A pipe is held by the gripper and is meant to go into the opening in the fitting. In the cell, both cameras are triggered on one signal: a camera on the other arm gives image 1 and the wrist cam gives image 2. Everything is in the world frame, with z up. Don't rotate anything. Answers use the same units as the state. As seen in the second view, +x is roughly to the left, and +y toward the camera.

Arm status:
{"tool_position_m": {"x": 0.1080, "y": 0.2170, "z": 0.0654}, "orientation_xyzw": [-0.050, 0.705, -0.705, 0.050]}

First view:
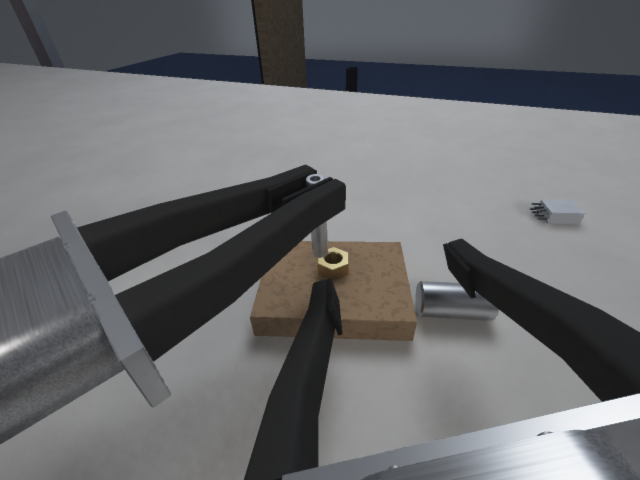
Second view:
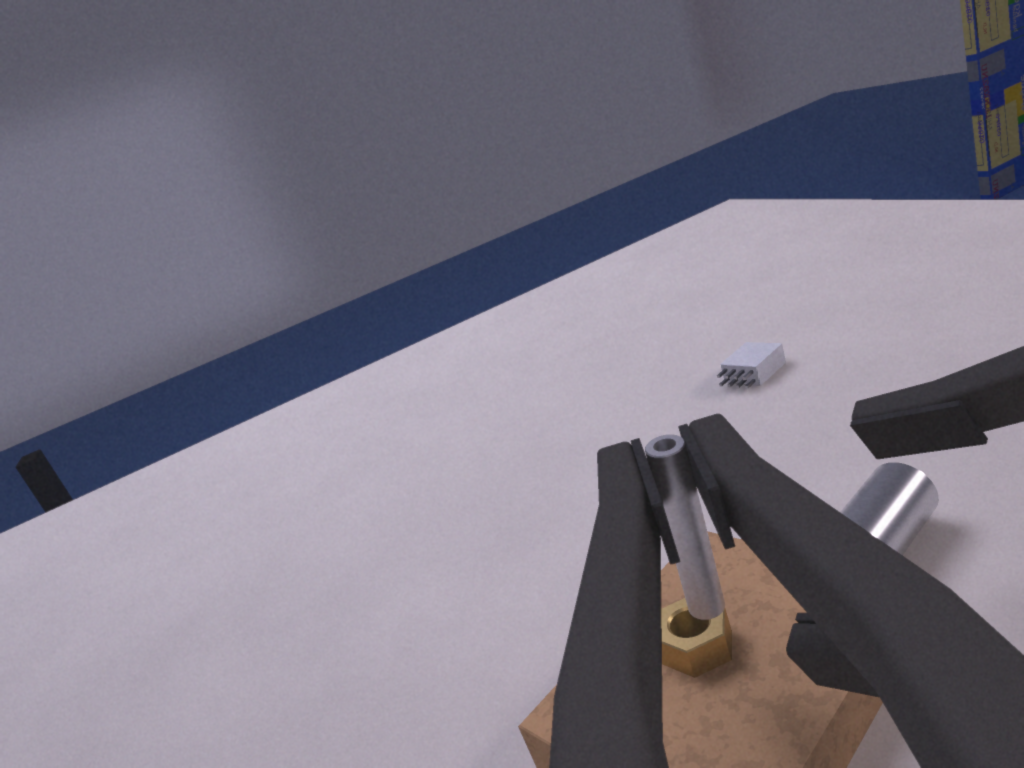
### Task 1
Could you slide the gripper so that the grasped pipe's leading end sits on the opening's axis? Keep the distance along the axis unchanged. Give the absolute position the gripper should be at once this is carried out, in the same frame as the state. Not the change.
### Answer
{"x": 0.1155, "y": 0.2025, "z": 0.0654}
